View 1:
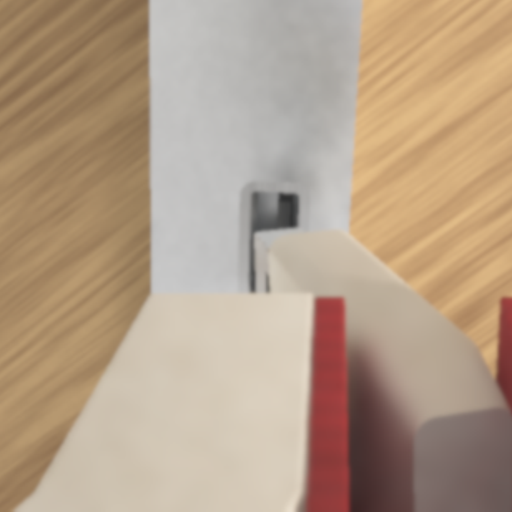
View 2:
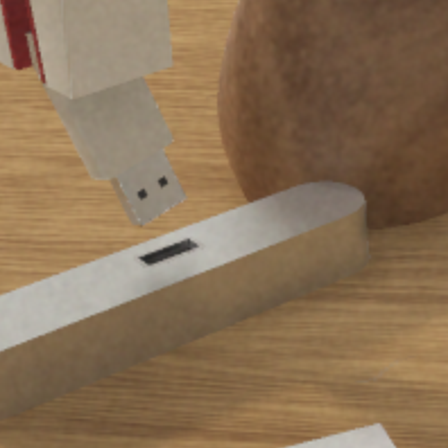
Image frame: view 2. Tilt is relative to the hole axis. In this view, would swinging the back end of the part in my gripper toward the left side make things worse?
Yes

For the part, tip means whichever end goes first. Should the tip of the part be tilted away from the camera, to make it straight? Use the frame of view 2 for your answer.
Yes

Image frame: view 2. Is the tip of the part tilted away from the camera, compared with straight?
No

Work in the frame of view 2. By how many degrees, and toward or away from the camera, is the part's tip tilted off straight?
9.7 degrees, toward the camera.

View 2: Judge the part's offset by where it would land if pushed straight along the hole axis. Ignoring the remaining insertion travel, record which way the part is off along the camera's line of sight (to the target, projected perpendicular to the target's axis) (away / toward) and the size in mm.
Away, 1.0 mm
